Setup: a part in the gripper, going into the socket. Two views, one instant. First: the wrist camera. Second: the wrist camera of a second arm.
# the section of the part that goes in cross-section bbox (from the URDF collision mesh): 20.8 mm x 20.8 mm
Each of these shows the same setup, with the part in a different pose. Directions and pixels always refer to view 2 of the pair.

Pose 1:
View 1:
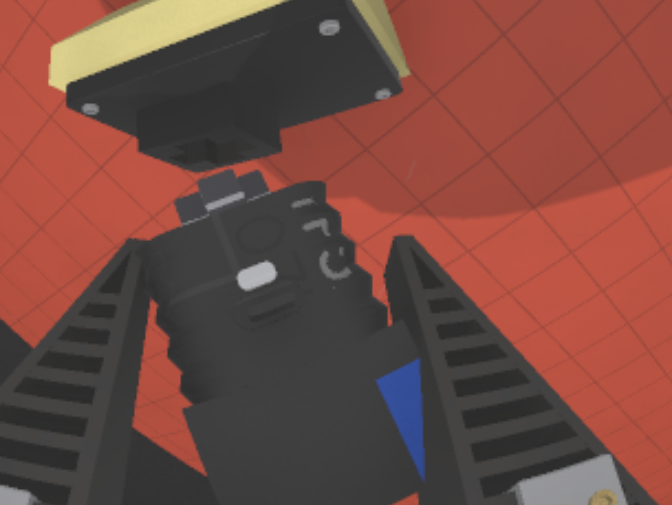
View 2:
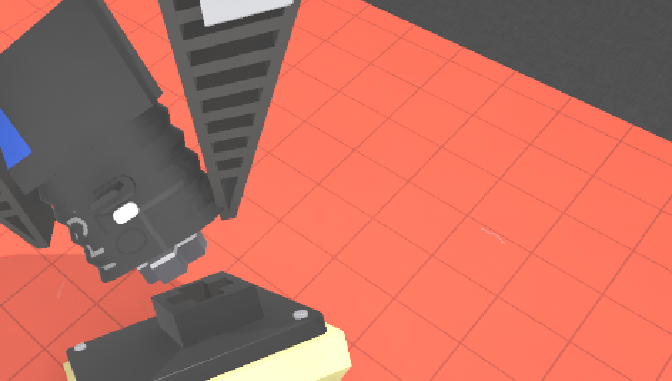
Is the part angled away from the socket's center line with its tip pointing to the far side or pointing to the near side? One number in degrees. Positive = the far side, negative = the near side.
5.0
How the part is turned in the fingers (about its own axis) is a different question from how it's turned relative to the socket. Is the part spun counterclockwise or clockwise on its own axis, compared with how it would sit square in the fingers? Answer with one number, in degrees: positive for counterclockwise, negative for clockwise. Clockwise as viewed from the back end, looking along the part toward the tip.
2.2
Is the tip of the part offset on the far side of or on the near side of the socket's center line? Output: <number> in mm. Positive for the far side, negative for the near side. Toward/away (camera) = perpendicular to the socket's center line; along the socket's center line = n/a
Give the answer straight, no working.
-13.1
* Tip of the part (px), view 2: [178, 264]
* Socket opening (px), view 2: [199, 291]

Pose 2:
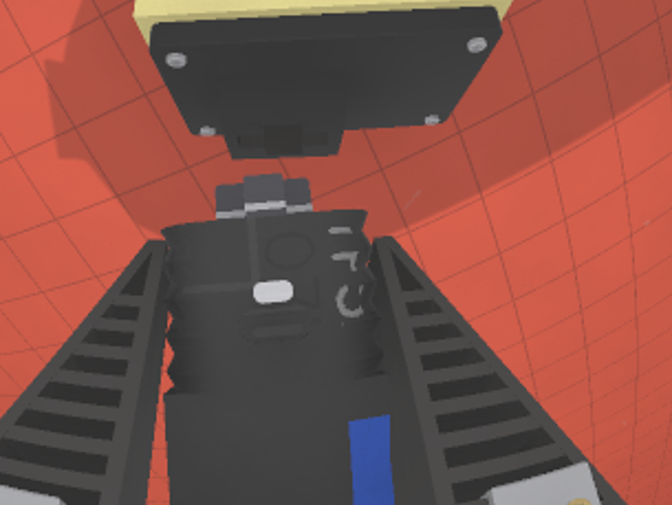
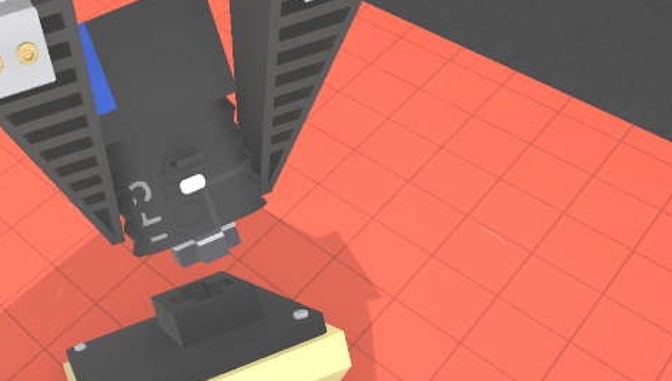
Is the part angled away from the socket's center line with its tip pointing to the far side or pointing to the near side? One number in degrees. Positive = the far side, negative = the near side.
1.0
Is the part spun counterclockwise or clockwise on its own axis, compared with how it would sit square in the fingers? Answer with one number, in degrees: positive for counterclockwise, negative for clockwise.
0.0
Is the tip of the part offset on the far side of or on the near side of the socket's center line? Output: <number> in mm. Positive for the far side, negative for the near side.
-2.1
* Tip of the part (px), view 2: [208, 254]
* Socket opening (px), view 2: [199, 291]

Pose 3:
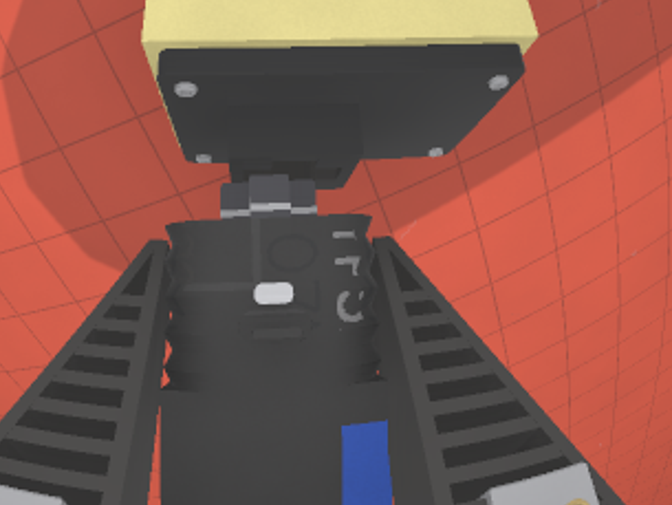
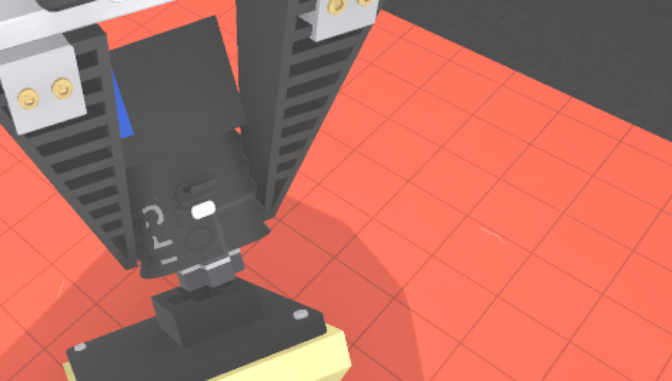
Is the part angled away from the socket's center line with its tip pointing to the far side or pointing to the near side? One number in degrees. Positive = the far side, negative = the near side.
-1.2
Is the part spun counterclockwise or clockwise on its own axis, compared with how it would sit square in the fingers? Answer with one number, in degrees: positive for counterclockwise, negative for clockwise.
0.0
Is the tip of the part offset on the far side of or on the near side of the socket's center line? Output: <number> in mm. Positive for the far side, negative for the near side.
1.4
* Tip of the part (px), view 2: [213, 279]
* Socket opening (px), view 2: [199, 291]

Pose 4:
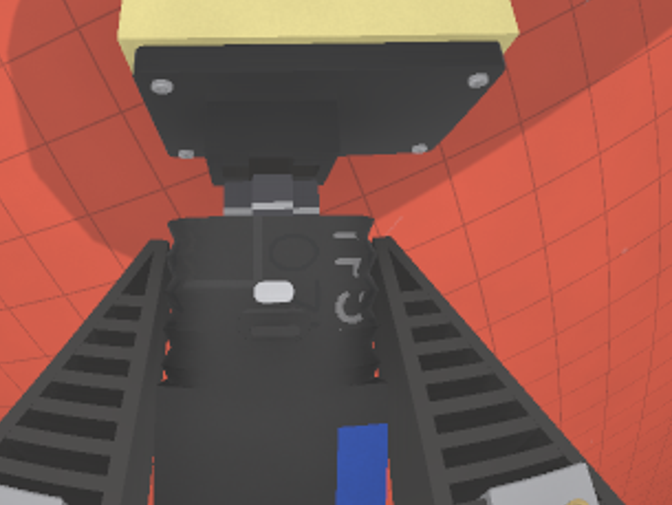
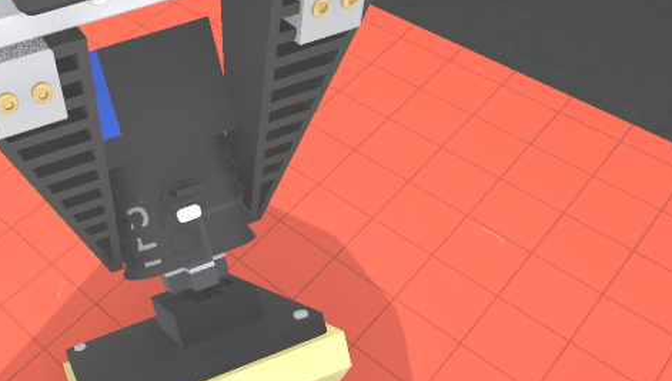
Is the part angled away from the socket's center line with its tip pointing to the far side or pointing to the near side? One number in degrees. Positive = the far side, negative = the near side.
0.0
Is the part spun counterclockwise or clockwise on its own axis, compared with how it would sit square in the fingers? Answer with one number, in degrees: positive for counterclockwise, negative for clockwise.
0.0
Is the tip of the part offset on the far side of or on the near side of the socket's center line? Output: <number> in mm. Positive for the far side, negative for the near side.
0.0
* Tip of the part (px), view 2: [197, 282]
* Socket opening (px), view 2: [199, 291]

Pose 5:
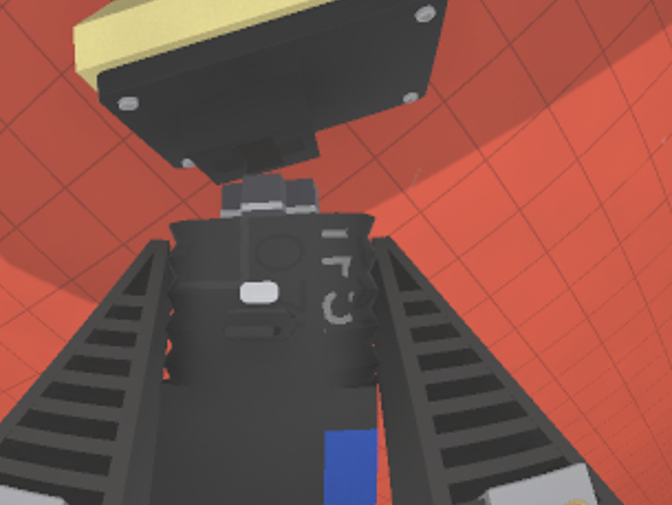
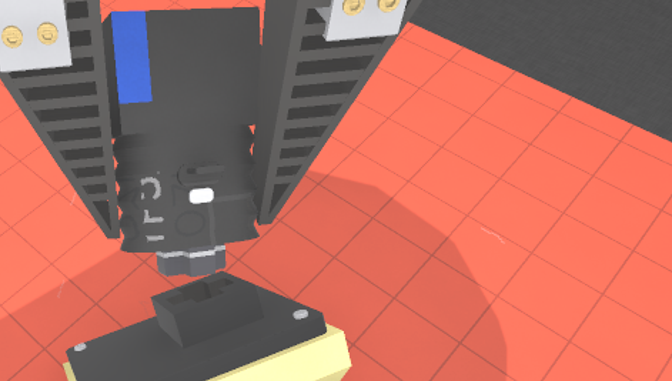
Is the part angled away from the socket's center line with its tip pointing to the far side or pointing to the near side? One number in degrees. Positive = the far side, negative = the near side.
-3.1
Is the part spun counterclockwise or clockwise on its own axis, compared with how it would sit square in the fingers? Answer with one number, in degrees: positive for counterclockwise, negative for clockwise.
13.0
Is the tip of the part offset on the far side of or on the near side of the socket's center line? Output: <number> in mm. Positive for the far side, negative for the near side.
-2.4
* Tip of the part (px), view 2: [191, 270]
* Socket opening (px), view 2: [199, 291]
